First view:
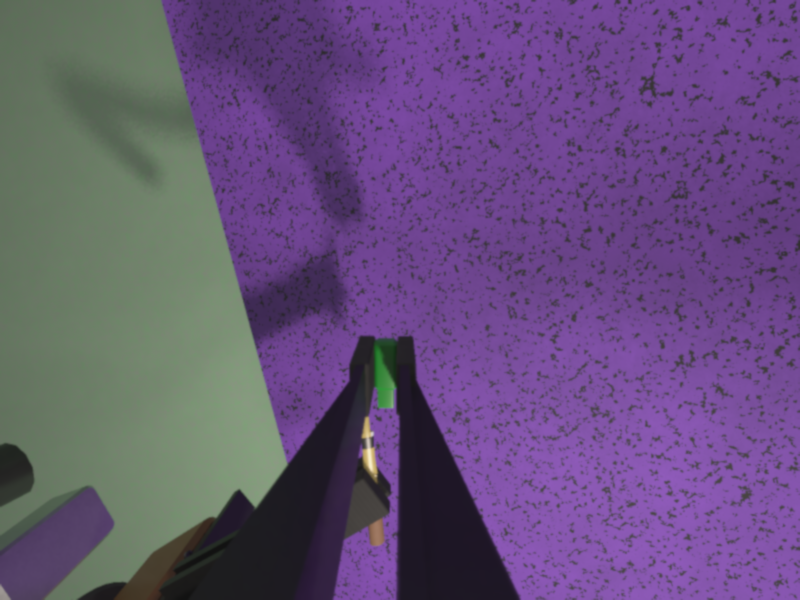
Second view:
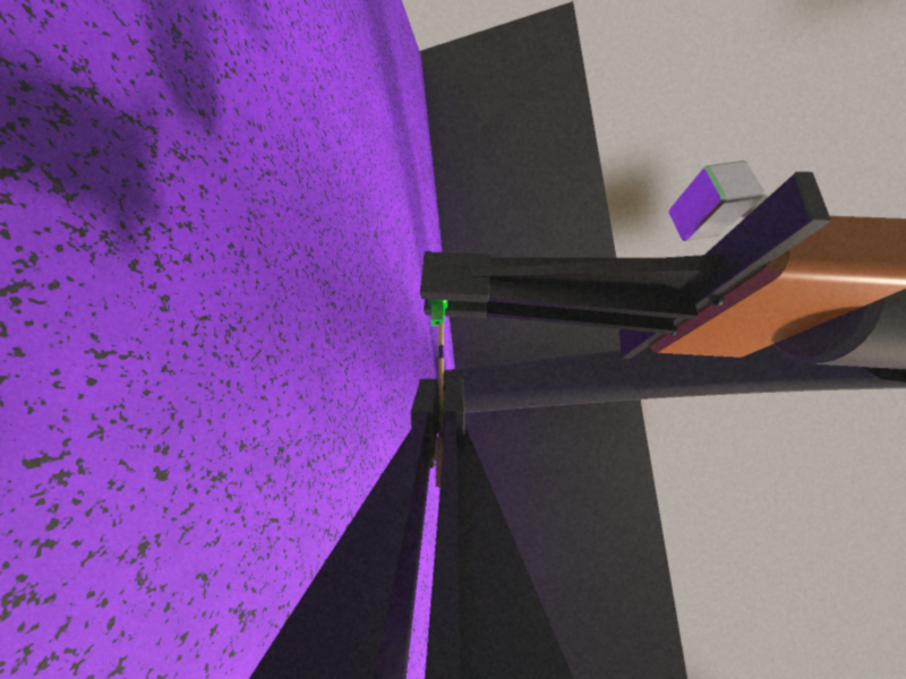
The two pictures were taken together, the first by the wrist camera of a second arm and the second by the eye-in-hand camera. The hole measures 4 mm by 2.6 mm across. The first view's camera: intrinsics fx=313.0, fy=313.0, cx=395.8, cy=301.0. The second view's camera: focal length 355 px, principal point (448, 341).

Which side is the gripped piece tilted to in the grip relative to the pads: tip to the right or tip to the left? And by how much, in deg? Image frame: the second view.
1° left

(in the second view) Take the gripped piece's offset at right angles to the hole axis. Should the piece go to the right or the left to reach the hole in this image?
The left

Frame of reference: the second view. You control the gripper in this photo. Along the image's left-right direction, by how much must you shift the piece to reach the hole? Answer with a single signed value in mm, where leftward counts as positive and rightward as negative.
+1.4 mm

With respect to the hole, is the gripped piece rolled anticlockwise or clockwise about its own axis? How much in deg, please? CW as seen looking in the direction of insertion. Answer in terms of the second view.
Hard to tell from this view: probably between 15° clockwise and 21° anticlockwise. I'd look again from closer, or from another side.

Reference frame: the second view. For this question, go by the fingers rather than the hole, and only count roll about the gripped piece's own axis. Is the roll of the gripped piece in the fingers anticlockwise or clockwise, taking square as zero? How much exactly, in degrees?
Hard to tell from this view: probably between 25° clockwise and 11° anticlockwise. I'd look again from closer, or from another side.

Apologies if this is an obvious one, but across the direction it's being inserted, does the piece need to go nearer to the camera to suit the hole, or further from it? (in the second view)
further

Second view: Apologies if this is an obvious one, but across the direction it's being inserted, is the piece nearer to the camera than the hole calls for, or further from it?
nearer

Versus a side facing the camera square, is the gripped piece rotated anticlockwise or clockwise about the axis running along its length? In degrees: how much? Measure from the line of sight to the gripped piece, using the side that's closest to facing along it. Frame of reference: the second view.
Can't tell exactly from this view: probably between 32° clockwise and 35° anticlockwise. A closer look or another angle would help.

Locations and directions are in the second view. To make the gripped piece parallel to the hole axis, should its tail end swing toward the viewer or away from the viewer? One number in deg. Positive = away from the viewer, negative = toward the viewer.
-4

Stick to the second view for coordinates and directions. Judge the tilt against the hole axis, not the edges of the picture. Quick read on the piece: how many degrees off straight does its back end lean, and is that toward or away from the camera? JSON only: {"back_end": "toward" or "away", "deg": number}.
{"back_end": "away", "deg": 4}

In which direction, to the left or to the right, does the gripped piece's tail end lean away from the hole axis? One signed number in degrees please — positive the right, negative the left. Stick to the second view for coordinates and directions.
+1
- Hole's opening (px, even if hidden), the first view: (385, 404)
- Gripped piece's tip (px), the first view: (365, 416)
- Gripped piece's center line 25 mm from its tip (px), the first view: (369, 464)
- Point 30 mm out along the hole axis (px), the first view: (386, 462)
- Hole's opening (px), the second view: (437, 322)
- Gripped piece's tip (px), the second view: (440, 324)
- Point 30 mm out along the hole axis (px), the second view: (436, 384)
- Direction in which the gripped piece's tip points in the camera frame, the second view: [-0.01, -0.96, 0.28]
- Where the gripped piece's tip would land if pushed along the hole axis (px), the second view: (440, 314)
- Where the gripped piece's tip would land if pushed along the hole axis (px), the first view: (365, 406)
